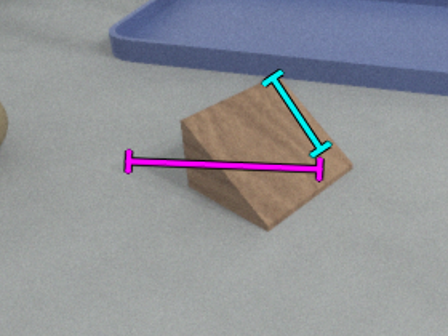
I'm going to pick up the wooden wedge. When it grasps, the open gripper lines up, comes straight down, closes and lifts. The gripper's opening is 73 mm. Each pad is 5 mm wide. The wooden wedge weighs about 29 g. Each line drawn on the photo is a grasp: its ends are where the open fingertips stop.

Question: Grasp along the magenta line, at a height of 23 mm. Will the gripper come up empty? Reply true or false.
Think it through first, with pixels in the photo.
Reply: Open fingertips: (128, 161) and (319, 169)
Way in: clear.
Between the pads: nothing. They close 6 mm to the side of it.
Answer: true
